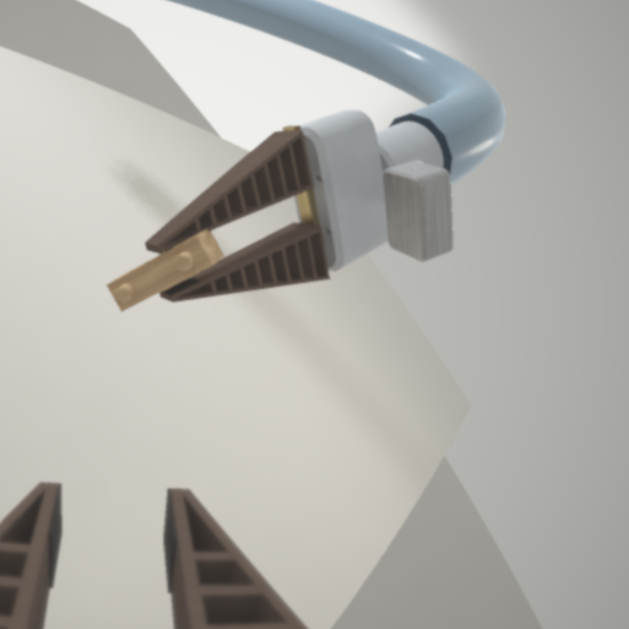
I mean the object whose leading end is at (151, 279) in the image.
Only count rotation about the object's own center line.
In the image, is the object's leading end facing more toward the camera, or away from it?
Toward
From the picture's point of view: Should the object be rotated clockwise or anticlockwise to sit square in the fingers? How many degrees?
19° clockwise
